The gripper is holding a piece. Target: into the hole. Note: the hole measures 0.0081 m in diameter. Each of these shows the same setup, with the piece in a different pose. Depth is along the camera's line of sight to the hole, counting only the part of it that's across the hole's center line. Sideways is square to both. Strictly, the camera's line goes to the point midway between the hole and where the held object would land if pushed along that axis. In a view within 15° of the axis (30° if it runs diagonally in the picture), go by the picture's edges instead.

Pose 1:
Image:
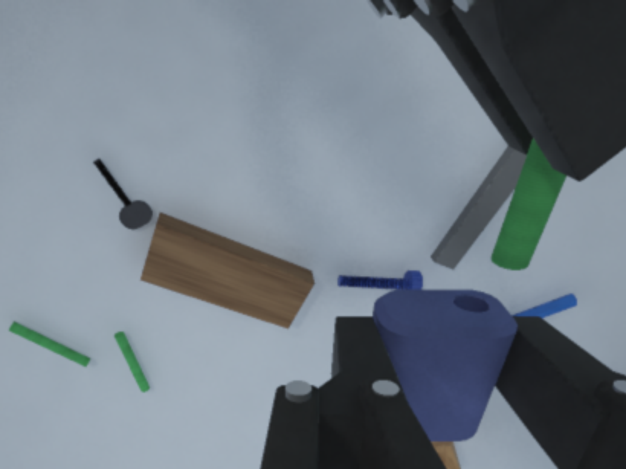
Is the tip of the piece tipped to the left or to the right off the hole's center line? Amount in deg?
Left, 2 degrees
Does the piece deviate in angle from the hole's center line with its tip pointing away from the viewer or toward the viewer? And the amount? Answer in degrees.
Away, 6 degrees
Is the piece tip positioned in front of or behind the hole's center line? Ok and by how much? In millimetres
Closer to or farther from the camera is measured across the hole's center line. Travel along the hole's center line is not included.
In front, 1.5 mm
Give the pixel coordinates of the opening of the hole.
(471, 302)
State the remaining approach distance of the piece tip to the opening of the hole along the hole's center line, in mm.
12.3 mm

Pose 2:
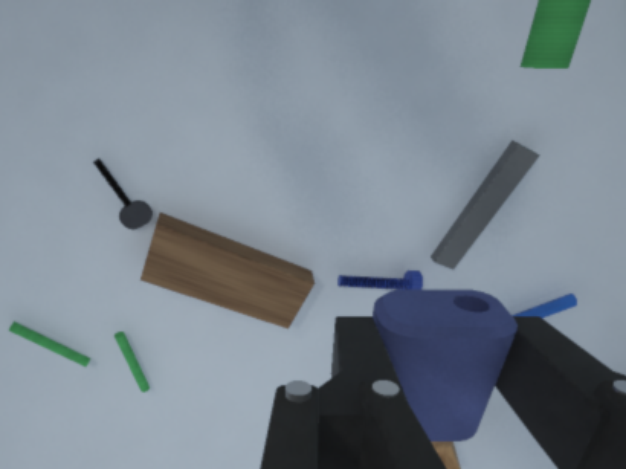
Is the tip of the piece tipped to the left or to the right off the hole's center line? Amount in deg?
0 degrees
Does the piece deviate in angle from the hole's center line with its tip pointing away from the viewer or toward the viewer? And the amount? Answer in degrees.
0 degrees
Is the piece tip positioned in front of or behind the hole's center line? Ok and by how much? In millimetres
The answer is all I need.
0.0 mm
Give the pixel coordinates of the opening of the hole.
(471, 302)
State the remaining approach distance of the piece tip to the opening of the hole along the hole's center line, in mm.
46.6 mm

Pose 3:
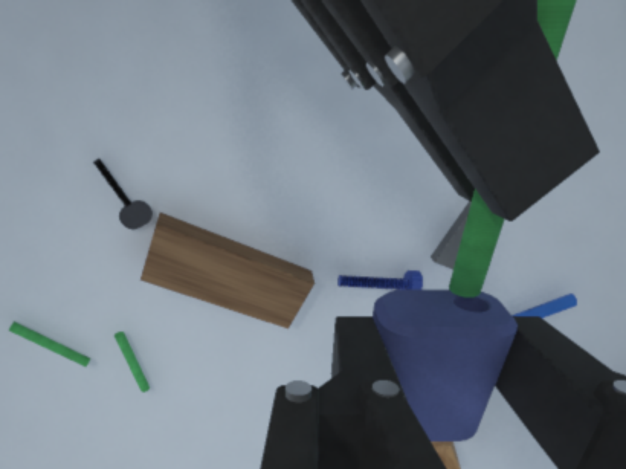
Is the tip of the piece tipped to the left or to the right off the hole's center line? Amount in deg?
Left, 1 degree
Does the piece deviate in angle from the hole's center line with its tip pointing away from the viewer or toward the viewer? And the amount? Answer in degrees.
Away, 2 degrees
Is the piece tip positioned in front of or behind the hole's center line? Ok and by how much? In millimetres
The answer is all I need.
Behind, 5.8 mm
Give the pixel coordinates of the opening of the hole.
(471, 302)
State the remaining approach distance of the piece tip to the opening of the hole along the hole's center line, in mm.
0.3 mm

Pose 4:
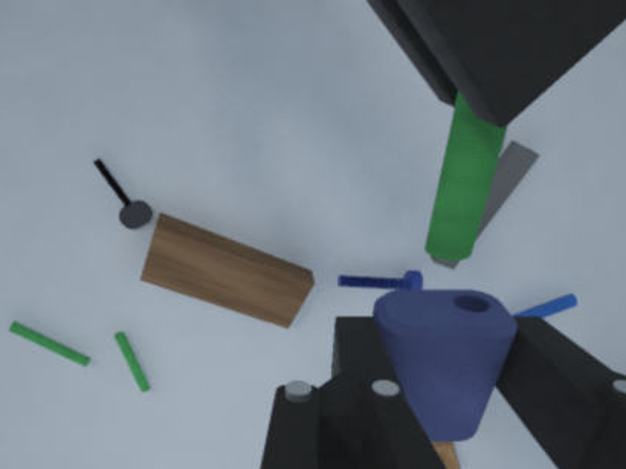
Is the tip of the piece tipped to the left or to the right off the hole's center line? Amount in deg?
0 degrees
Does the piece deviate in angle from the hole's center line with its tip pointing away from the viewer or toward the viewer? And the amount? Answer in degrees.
0 degrees
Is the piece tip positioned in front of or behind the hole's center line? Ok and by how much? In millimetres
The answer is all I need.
In front, 26.2 mm
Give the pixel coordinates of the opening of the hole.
(471, 302)
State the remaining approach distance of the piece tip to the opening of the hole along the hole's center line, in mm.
21.8 mm

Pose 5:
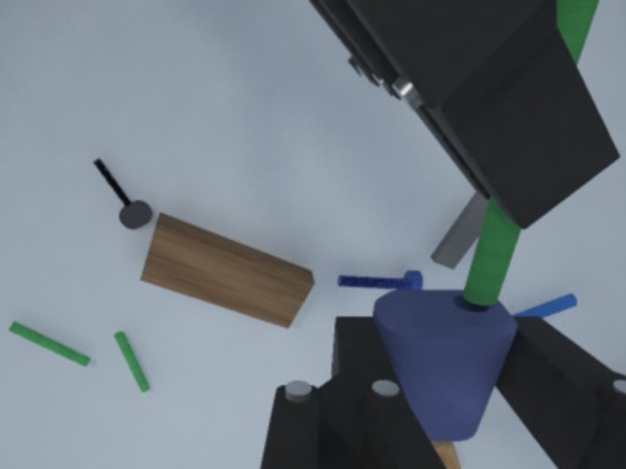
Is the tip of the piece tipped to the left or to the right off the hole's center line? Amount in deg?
0 degrees
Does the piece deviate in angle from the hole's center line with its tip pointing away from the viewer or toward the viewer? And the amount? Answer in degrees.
0 degrees
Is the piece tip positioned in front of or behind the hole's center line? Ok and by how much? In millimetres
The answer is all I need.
In front, 0.1 mm
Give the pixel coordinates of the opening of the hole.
(471, 302)
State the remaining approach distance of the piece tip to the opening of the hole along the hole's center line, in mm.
1.9 mm

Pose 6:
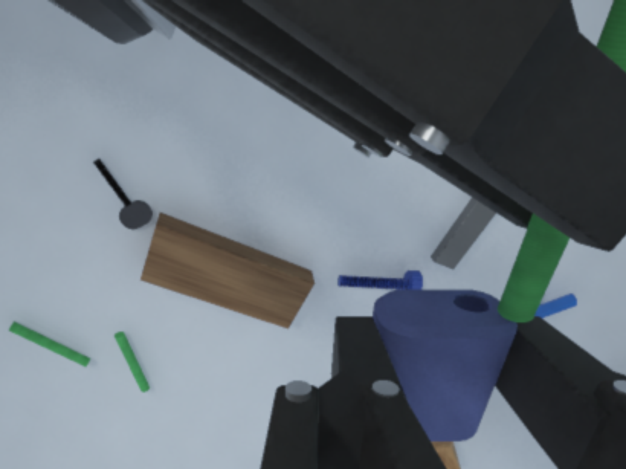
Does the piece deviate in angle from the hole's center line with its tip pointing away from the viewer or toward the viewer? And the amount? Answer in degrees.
Away, 9 degrees
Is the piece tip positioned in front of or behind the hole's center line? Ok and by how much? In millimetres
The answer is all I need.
In front, 2.4 mm
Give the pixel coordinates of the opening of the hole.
(471, 302)
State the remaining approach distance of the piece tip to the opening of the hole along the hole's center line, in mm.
1.6 mm

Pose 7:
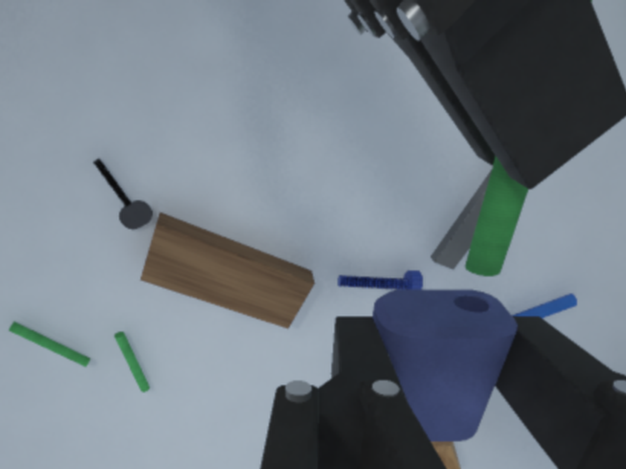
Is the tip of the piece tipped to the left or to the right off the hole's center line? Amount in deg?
0 degrees
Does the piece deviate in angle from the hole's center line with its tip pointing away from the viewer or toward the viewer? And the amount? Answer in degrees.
0 degrees
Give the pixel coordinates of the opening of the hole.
(471, 302)
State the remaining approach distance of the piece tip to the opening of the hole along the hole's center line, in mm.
8.8 mm

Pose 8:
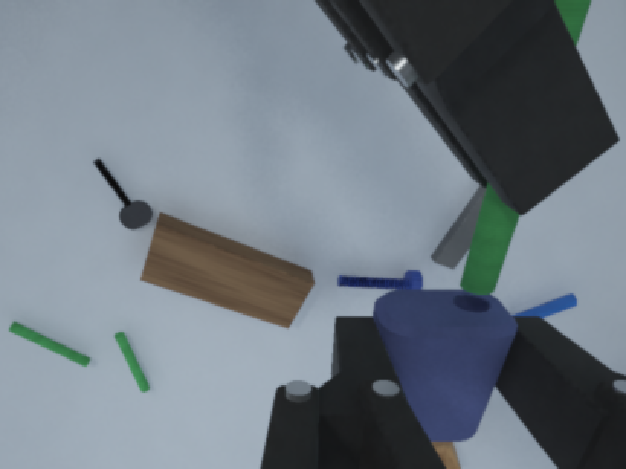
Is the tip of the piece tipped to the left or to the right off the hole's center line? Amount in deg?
0 degrees
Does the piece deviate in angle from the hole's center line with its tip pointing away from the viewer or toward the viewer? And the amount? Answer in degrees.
0 degrees
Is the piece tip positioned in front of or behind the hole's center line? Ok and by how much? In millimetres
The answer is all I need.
In front, 0.1 mm
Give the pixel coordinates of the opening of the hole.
(471, 302)
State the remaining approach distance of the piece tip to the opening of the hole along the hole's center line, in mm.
4.3 mm
